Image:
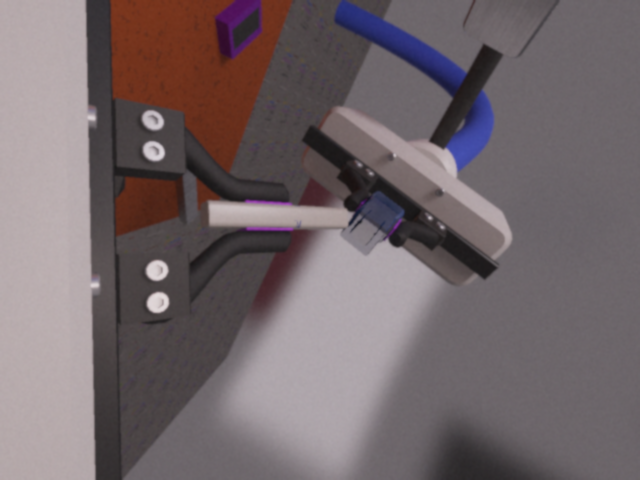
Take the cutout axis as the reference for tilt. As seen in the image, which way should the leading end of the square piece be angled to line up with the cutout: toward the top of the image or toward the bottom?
top

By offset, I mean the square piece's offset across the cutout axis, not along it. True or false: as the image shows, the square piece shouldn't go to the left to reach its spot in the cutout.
True

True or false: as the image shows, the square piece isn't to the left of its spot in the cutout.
False

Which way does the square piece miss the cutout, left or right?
left

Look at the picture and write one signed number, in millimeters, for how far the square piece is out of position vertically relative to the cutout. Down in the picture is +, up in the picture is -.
-6 mm

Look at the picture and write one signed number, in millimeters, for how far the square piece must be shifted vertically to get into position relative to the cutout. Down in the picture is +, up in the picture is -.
+6 mm

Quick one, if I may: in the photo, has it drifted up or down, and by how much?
Up, 6 mm

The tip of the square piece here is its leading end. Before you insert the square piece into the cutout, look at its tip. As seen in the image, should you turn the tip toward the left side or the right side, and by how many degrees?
The left side, 31.0 degrees

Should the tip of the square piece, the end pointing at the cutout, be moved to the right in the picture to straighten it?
No
